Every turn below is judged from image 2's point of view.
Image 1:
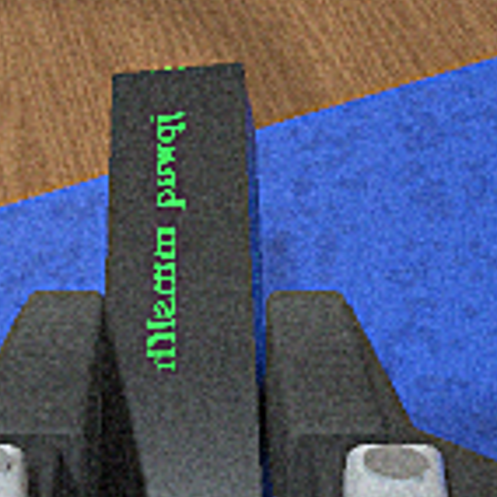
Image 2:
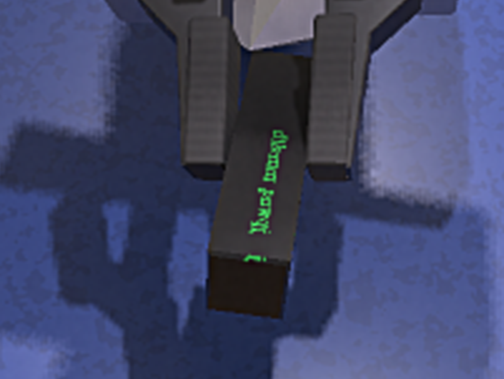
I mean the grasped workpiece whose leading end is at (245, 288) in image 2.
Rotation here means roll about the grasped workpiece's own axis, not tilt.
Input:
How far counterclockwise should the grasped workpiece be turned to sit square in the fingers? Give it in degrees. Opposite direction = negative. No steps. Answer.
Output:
8
